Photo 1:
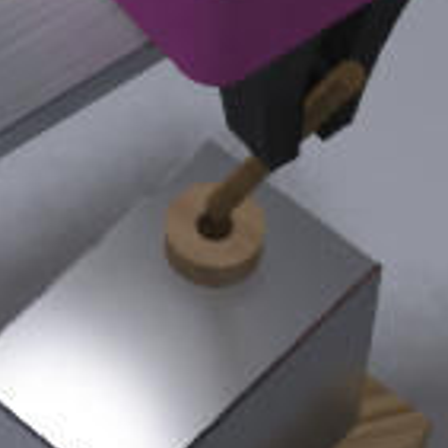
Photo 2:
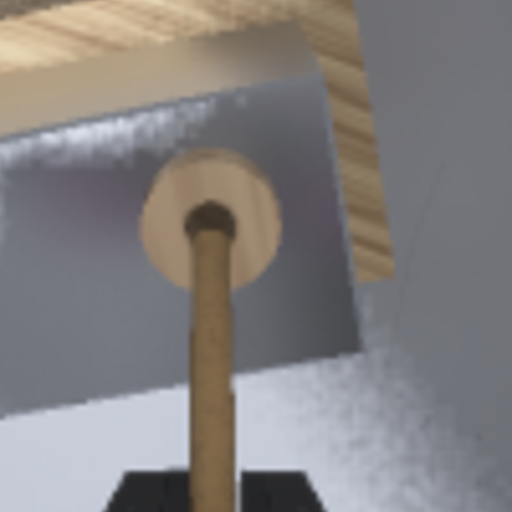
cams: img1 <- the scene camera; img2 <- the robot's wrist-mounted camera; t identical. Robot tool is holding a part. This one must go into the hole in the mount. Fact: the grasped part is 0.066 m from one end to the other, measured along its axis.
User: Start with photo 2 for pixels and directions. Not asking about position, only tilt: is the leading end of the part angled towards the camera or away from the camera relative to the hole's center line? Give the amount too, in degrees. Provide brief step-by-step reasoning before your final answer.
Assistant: If it were straight, the part would be seen about 18° from end-on
It's seen about 39° from end-on
Its rear end leans 39 - 18 = 21° away from the camera, so its leading end points towards the camera
Answer: 21° towards

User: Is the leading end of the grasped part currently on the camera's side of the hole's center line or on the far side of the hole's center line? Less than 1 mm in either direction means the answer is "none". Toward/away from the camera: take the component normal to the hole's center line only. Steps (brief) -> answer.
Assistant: Photo 2: leading end at [210, 244], hole at [210, 228]
Photo 1: leading end at [217, 206], hole at [215, 224]
Let g be the gap along the axis, d the offset away from photo 2's camera, and s the offset to the right in photo 2
s ≈ 0.0 mm
In photo 2 it looks 1.7 mm out along the axis: 0.3 g + 0.96 d = 1.7
In photo 1 it looks 2.8 mm out along the axis: 0.55 g - 0.62 d + 0.55 s = 2.8
Solving: g = 5.2 mm, d = 0.1 mm
Answer: none
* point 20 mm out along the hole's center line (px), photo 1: [221, 151]
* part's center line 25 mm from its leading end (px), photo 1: [265, 159]
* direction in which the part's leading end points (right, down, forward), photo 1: [-0.18, 0.32, 0.93]
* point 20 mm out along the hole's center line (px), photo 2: [209, 288]
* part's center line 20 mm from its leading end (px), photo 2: [212, 374]
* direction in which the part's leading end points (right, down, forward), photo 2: [-0.01, -0.81, 0.59]
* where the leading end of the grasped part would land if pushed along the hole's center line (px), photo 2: [210, 229]
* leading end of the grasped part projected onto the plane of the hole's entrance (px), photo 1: [216, 225]

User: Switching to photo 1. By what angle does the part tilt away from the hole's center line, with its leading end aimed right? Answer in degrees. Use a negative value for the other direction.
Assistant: -15

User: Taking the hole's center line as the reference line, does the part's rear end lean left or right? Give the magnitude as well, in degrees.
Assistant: 15° right
